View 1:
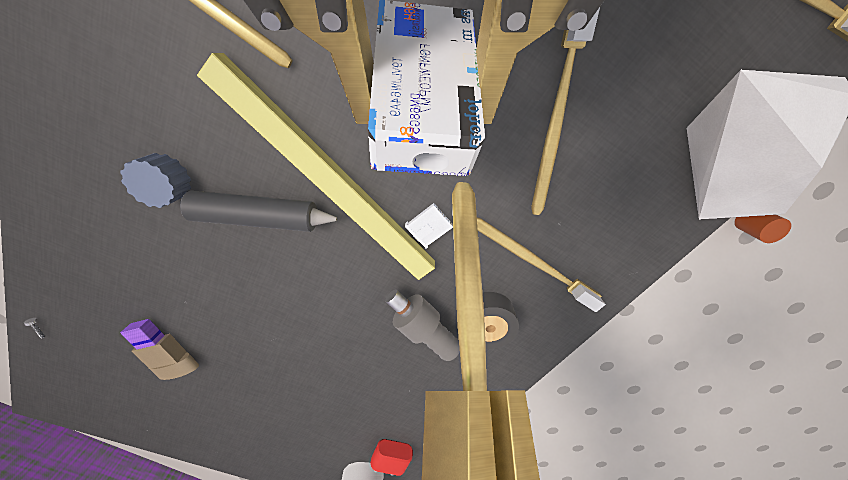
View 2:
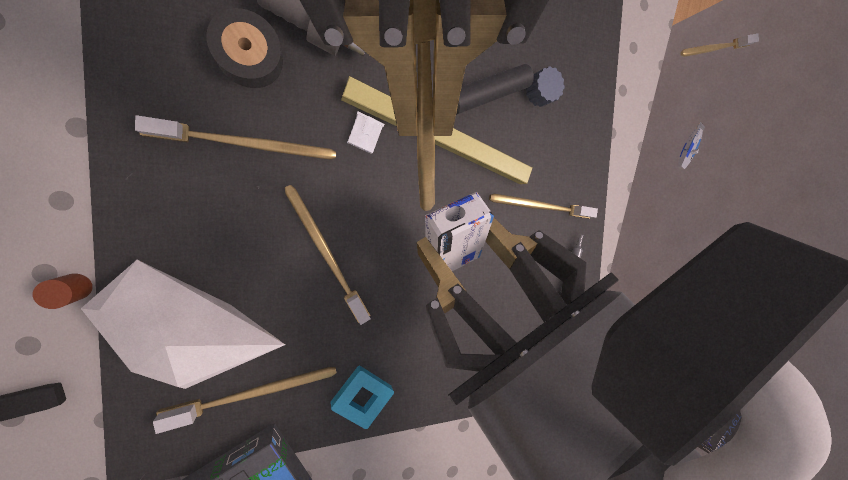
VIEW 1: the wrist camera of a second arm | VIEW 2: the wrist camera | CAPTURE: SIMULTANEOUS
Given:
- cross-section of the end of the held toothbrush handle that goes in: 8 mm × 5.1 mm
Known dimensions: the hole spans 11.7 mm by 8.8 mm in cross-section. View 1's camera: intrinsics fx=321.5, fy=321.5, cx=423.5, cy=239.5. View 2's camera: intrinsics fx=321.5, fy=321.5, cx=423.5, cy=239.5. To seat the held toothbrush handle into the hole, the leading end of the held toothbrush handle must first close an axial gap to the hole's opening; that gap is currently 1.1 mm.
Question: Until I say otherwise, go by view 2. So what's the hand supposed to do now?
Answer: Turn the held toothbrush handle 8 degrees counterclockwise, as seen from its rear end. Move the held toothbrush handle 16 mm right and 2 mm closer to the camera. Then guide it straight in.

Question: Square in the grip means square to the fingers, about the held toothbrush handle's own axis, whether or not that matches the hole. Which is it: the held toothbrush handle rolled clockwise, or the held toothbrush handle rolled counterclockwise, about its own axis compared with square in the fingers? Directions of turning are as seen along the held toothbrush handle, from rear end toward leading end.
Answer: Counterclockwise
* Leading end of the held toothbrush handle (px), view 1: (462, 184)
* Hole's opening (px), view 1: (430, 162)
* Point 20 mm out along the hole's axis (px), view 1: (431, 218)
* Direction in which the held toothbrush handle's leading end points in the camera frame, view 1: [0.00, -0.92, 0.40]
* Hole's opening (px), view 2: (455, 213)
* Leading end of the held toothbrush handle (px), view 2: (427, 208)
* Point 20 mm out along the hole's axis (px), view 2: (457, 193)
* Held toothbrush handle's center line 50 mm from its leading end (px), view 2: (425, 145)
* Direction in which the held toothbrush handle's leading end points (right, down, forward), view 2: [0.02, 0.44, 0.90]
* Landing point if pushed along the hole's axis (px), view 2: (427, 209)
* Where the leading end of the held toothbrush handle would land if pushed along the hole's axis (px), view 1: (462, 182)
